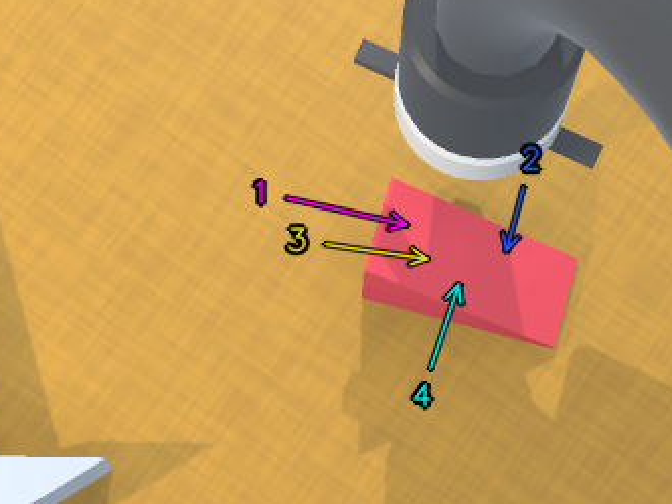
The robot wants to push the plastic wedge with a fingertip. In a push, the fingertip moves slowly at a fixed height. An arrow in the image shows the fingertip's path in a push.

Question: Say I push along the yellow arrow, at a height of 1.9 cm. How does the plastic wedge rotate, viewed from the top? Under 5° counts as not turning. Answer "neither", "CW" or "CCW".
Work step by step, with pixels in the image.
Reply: The push goes from (325, 244) to (426, 259).
In the image, it goes mostly right.
The center of mass is at (443, 262).
The push's line passes through the center of mass.
Pushing right, through the center of mass, slides it with almost no turn.
Answer: neither
